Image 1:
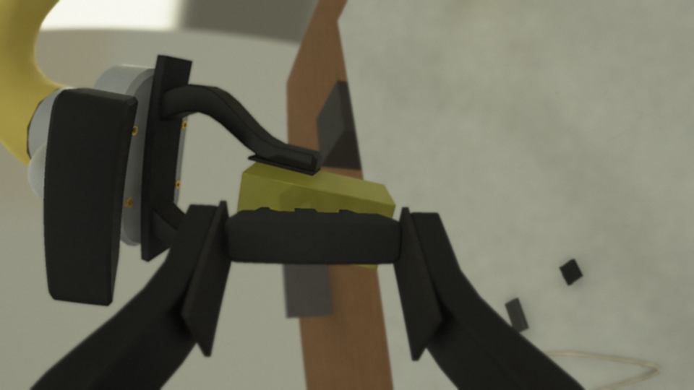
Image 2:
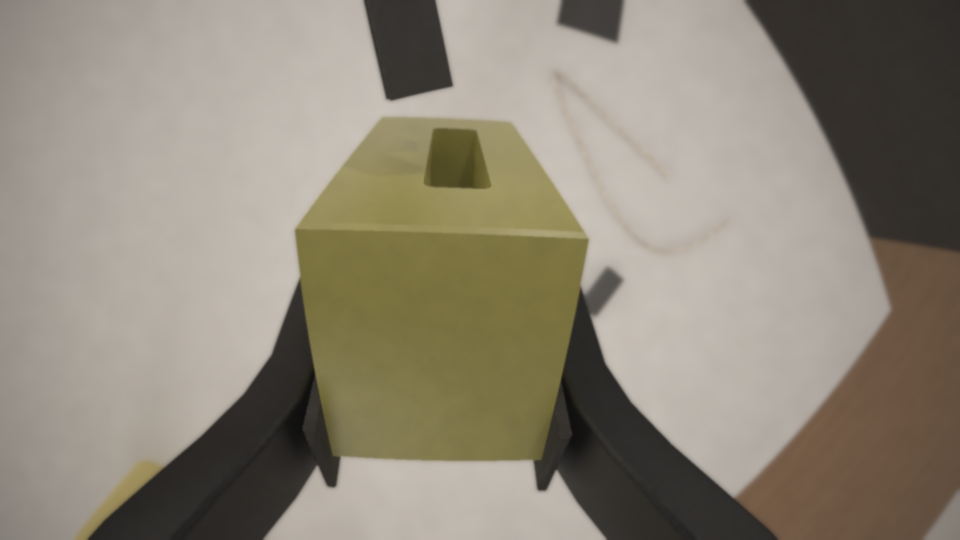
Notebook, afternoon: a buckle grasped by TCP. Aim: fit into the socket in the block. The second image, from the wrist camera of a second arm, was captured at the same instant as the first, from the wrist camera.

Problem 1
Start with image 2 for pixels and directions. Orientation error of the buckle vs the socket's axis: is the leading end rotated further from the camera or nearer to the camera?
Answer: Nearer
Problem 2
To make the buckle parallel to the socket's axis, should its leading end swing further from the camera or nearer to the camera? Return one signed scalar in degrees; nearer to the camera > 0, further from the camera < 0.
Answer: -5.7
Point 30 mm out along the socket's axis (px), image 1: (303, 266)
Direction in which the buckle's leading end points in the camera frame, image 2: [0.20, 0.90, 0.40]
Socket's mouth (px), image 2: (455, 151)
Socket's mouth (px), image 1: (310, 227)
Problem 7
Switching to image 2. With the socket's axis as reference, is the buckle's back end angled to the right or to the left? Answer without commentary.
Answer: Left
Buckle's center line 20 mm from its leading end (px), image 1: (307, 225)
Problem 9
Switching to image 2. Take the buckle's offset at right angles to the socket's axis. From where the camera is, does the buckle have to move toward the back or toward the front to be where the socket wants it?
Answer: back
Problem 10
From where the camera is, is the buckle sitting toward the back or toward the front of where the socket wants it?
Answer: front
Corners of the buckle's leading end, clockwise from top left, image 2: (385, 100), (426, 90), (454, 86), (390, 101)
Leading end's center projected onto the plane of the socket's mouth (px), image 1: (306, 210)
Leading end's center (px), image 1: (304, 218)
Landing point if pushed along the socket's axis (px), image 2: (410, 154)
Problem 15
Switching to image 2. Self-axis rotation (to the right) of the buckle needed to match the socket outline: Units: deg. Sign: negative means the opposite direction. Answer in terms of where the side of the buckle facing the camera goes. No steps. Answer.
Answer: -9.3
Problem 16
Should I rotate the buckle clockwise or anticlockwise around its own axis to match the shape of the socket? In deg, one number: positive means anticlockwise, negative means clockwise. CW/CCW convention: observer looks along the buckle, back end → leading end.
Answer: -9.3
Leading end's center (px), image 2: (412, 94)
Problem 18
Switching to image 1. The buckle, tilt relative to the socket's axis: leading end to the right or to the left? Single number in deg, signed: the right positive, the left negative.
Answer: -4.9
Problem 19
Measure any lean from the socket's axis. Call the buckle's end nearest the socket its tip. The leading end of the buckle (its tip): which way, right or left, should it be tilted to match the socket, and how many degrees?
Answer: Right, 4.9°
